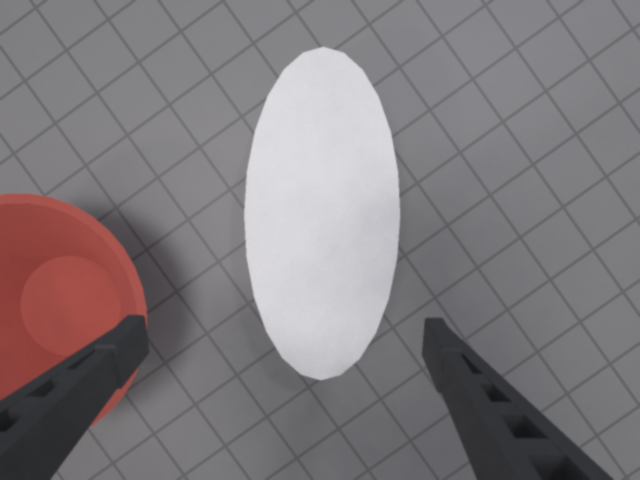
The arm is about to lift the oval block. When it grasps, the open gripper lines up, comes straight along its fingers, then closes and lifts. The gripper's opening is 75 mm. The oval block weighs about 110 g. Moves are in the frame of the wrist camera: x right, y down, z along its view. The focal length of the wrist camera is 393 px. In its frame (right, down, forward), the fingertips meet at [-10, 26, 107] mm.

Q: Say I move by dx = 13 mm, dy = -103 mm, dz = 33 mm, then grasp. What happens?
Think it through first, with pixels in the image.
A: Open fingertips: [225, 24] and [435, 24]
Their height above the table: 30 mm
Way in: clear.
Between the pads: nothing. They close 30 mm to the side of it.
Answer: The fingers miss it, and close on air.
